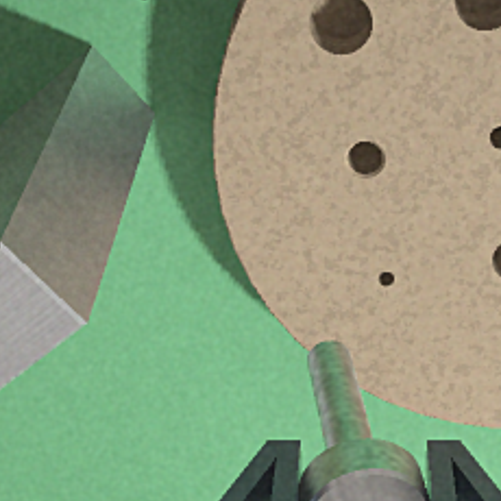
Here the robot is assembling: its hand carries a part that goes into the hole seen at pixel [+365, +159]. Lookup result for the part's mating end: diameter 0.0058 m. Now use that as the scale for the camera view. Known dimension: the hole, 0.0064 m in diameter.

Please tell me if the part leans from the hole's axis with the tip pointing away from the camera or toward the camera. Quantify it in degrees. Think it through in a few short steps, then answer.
If it were straight, the part would be seen about 32° from end-on
It's seen about 34° from end-on
Its tail end leans 34 - 32 = 2° away from the camera, so its tip points toward the camera
Answer: 2° toward
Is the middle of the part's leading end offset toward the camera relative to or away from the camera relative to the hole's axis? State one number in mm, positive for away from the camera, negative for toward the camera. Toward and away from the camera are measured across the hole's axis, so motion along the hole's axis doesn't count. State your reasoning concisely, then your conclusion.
Tip at [328, 356], hole at [365, 159]
Gap along the axis ≈ 81.0 mm
Pushed straight in, it lands at [336, 114]
Its miss has a component of 43.9 px toward the camera
Scale that way ≈ 5.23 px/mm
Offset = 43.9 / 5.23 = 8.4 mm
Answer: -8.4
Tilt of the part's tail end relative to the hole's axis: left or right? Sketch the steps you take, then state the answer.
Tip at [328, 356]
20 mm back along its center line: [350, 448]
If it were straight, that would be at [324, 446]
The difference has a component of 25.6 px right
At about 8.45 px/mm, that's 25.6 / 8.45 = 3.0 mm
Its tail end leans asin(3.0 / 20) = 9° that way, so its tip points left
Answer: Right
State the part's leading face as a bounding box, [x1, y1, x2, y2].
[311, 342, 344, 369]
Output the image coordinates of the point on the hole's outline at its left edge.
[347, 158]
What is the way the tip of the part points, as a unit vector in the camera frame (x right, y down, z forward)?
[-0.15, -0.62, 0.77]
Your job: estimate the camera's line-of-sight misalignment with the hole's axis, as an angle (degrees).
24
